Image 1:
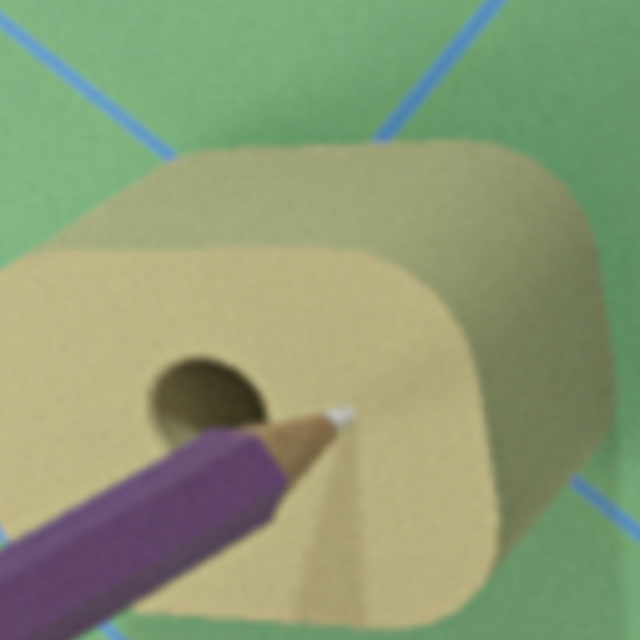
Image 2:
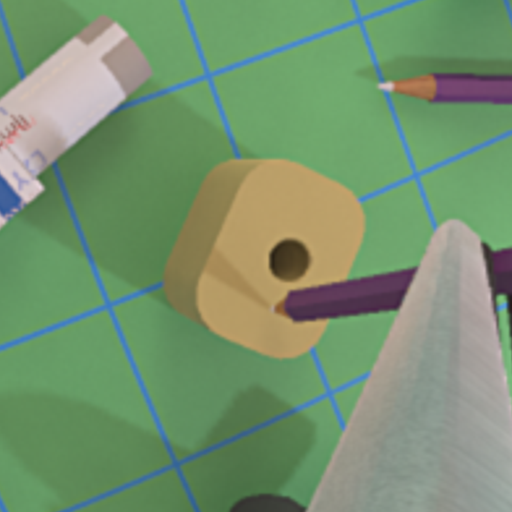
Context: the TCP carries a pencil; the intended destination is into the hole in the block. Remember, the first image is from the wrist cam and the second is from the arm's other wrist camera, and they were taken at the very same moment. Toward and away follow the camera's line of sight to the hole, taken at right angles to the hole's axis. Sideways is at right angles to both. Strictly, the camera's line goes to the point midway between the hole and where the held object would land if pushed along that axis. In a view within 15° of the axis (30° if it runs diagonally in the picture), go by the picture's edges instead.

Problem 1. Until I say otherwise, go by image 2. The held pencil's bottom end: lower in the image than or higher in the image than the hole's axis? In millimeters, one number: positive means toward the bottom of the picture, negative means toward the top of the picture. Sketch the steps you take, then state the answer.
Leading end at [272, 309], hole at [289, 260]
Gap along the axis ≈ 0.2 mm
Pushed straight in, it lands at [271, 309]
Its miss has a component of 51.8 px toward the bottom of the picture
Scale that way ≈ 4.59 px/mm
Offset = 51.8 / 4.59 = 11.3 mm
So: 11.3
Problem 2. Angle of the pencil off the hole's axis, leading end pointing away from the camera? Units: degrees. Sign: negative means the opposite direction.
-1
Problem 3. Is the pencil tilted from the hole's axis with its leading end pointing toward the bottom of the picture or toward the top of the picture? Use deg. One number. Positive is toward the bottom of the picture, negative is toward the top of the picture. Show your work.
Leading end at [272, 309]
50 mm back along its center line: [382, 292]
If it were straight, that would be at [363, 344]
The difference has a component of 54.7 px toward the top of the picture
At about 5.63 px/mm, that's 54.7 / 5.63 = 9.7 mm
Its tail end leans asin(9.7 / 50) = 11° that way, so its leading end points toward the bottom of the picture
So: 11
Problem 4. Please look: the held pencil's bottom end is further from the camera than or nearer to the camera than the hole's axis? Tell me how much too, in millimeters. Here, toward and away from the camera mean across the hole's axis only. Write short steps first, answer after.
Image 2: leading end at [272, 309], hole at [289, 260]
Image 1: leading end at [350, 412], hole at [208, 416]
Let g be the gap along the axis, d the offset away from image 2's camera, and s the offset downward in image 2
s ≈ 11.3 mm
In image 2 it looks -1.1 mm out along the axis: 0.34 g + 0.94 d - 0.06 s = -1.1
In image 1 it looks -7.9 mm out along the axis: 0.5 g - 0.46 d - 0.73 s = -7.9
Solving: g = 0.2 mm, d = -0.5 mm
So: Nearer, 0.5 mm
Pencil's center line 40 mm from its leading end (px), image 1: [29, 599]
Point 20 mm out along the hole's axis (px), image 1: [102, 506]
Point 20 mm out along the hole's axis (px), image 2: [322, 269]
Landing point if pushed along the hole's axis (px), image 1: [351, 411]
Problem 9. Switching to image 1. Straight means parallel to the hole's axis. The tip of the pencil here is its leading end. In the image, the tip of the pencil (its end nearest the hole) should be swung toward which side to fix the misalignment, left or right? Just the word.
left
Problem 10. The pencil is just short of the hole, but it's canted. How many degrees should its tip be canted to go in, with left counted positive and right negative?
+11°
